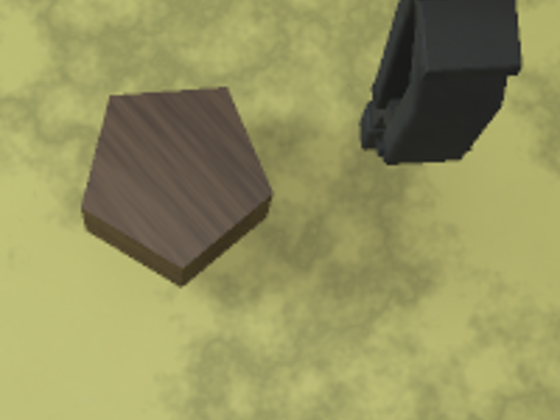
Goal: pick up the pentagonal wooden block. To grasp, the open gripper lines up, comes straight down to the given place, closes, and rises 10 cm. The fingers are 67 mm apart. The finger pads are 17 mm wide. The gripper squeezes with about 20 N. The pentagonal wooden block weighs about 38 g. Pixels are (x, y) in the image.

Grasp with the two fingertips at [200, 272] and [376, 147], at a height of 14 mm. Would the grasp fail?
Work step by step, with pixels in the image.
Way in: a finger hits the pentagonal wooden block at [178, 238].
Answer: Yes
